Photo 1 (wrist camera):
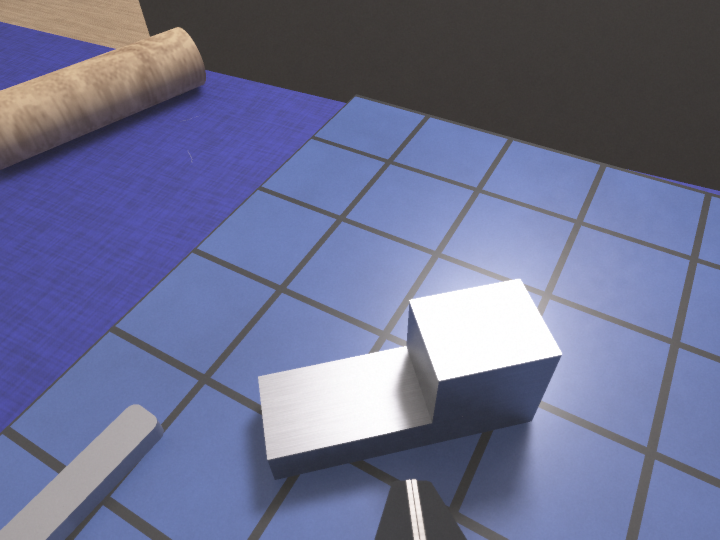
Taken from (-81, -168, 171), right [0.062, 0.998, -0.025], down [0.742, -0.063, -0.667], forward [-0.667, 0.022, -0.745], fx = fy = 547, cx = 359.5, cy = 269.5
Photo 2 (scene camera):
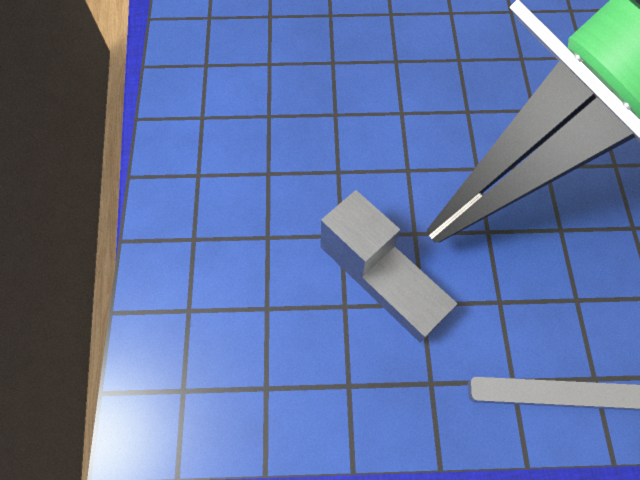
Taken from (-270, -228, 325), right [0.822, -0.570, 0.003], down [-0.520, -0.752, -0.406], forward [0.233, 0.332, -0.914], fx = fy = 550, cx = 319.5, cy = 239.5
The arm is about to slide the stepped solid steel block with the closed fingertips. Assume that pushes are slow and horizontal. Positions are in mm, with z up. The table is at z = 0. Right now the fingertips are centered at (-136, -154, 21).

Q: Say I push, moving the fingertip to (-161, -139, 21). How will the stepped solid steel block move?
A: It slides, and turns counterclockwise by about 5° (seen from above).

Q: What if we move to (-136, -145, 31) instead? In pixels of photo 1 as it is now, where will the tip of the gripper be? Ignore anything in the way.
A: (446, 468)

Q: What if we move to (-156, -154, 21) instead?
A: (402, 418)
